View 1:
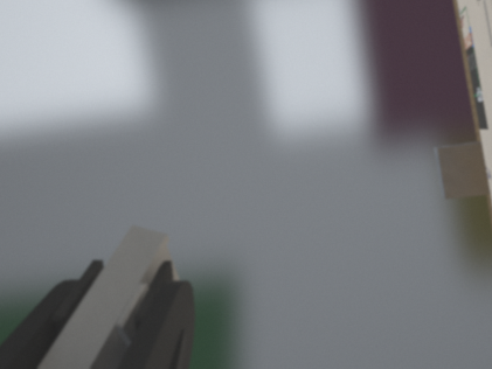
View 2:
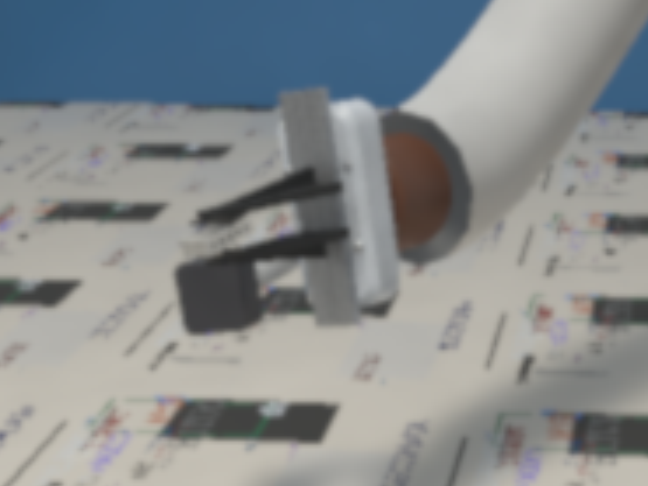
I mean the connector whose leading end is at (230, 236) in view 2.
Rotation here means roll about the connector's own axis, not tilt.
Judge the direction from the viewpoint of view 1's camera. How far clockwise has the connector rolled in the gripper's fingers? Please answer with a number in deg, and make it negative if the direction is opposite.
+15.0
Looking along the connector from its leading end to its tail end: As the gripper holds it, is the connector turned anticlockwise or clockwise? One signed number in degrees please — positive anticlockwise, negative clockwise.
+15.0
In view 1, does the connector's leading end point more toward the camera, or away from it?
Away
